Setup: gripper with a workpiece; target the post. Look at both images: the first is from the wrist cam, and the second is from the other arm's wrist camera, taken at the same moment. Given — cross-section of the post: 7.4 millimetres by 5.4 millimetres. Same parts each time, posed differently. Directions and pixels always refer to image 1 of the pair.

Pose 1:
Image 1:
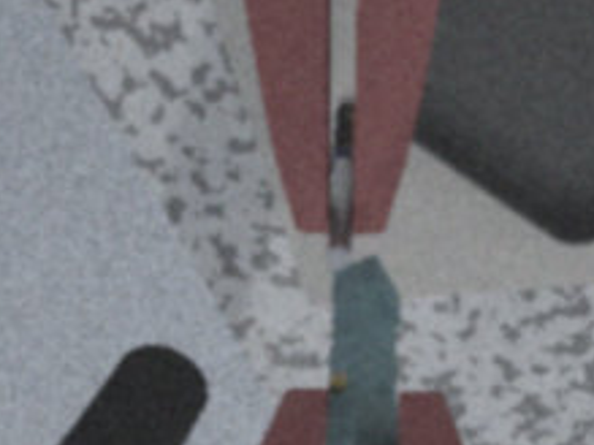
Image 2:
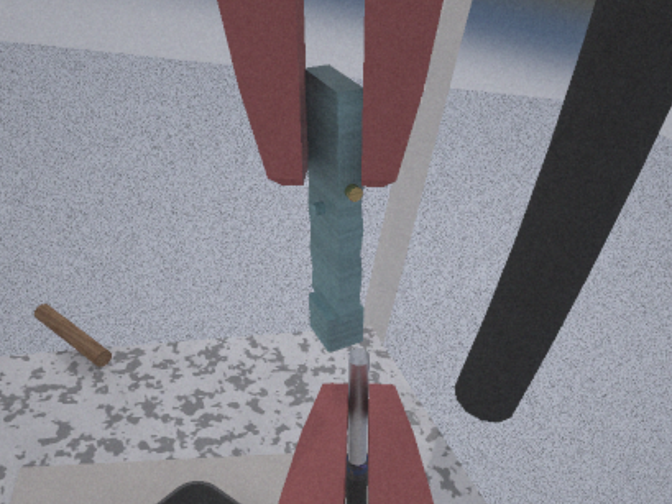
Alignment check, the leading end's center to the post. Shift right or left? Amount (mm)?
left, 6.0 mm
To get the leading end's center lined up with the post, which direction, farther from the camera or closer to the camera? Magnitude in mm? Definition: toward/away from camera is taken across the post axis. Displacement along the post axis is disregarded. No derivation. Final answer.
closer, 0.6 mm
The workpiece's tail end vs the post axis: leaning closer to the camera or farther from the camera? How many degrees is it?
closer, 6.9 degrees
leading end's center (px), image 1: (367, 284)

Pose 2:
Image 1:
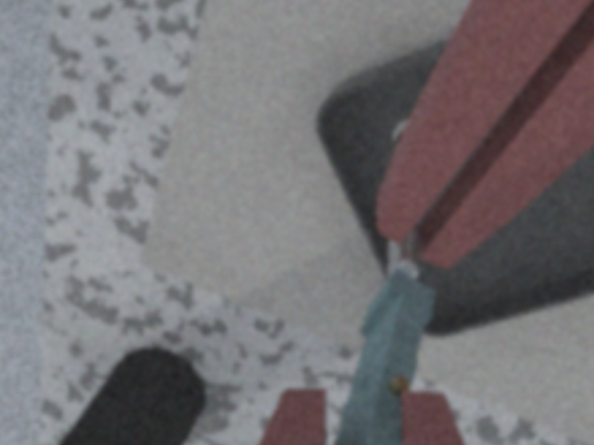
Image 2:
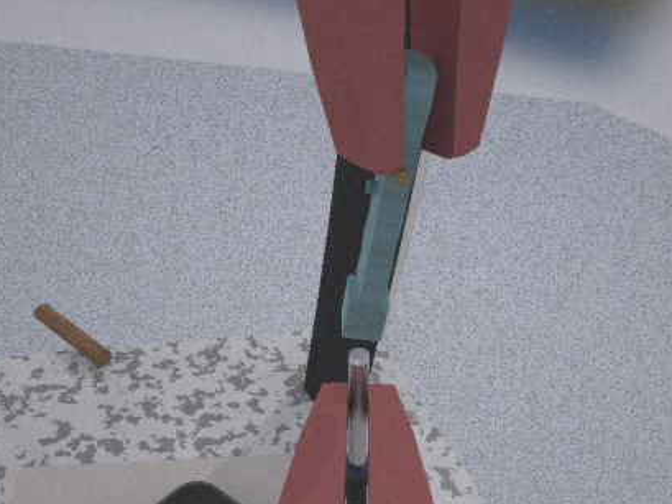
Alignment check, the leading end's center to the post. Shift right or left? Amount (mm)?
right, 0.2 mm
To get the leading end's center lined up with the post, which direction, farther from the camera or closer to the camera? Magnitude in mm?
farther, 0.1 mm
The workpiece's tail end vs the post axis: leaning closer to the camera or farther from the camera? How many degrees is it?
closer, 8.0 degrees
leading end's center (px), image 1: (401, 300)

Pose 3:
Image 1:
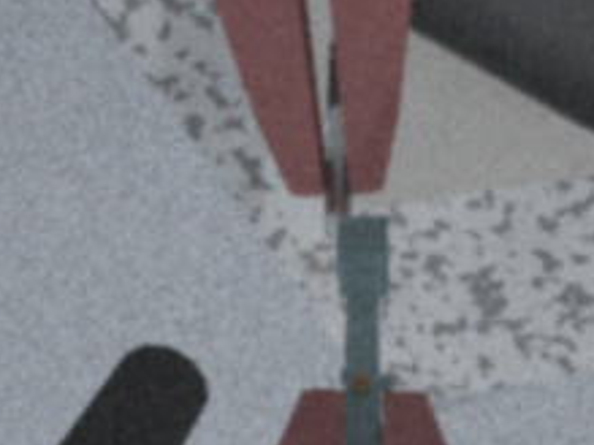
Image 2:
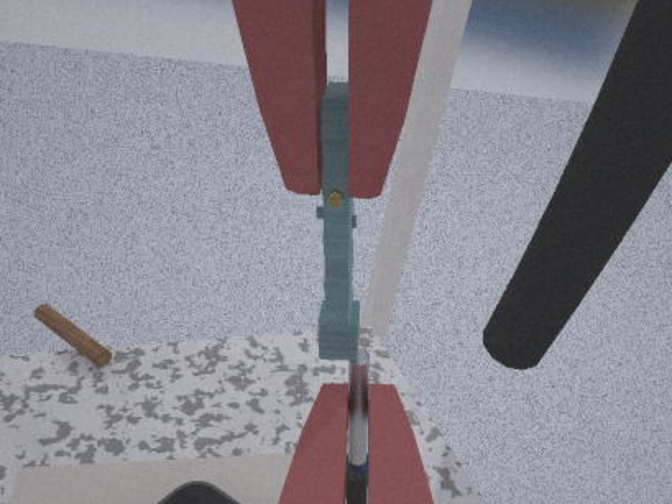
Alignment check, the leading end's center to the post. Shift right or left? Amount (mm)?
left, 5.3 mm
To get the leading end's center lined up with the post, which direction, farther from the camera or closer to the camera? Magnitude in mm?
closer, 0.8 mm
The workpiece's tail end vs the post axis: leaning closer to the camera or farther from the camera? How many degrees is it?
0.0 degrees
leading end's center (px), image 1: (363, 237)
